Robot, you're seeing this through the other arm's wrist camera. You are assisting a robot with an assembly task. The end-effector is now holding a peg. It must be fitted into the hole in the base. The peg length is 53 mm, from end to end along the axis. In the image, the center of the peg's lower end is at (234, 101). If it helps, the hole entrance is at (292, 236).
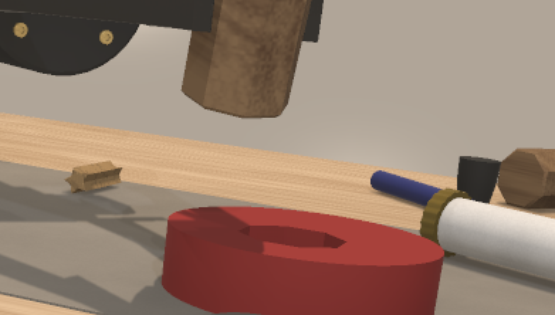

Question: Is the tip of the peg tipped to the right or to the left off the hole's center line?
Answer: Left

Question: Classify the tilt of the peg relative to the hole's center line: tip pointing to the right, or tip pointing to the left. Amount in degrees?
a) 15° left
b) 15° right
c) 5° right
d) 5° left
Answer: d

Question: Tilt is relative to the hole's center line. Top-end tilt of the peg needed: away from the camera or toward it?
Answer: The top end needs tilting 13° away from the camera.

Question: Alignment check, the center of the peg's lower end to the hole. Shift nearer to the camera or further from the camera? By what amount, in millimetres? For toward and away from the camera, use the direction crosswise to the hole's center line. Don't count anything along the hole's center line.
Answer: Hard to tell from this view: probably between 9.0 mm nearer and 1.0 mm further. A closer look or another angle would help.
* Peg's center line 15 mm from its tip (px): (244, 49)
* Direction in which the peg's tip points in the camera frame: [-0.17, 0.86, 0.49]
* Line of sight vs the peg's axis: 73°
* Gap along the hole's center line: 36.4 mm
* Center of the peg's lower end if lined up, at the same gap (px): (309, 109)
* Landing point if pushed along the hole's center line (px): (219, 226)
